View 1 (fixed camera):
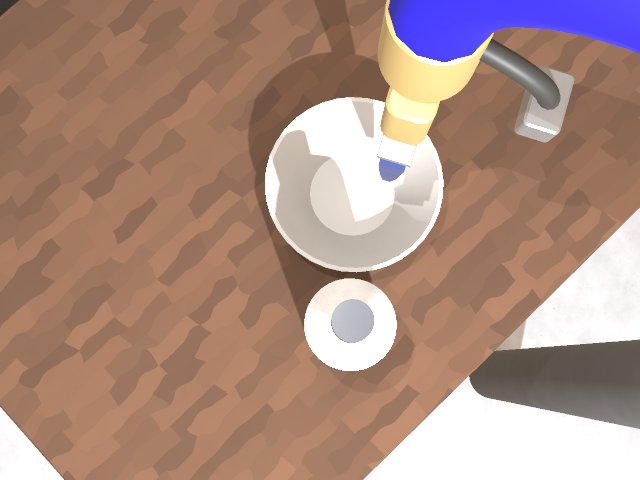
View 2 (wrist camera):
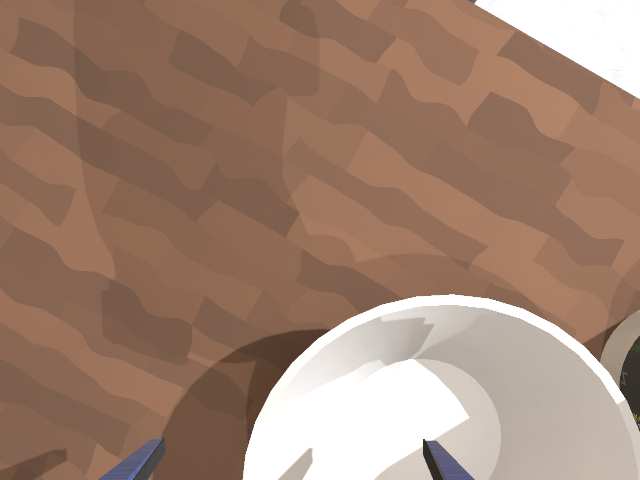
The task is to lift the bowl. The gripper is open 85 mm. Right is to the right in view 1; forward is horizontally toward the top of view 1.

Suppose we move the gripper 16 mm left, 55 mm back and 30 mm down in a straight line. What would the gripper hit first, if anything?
The bowl
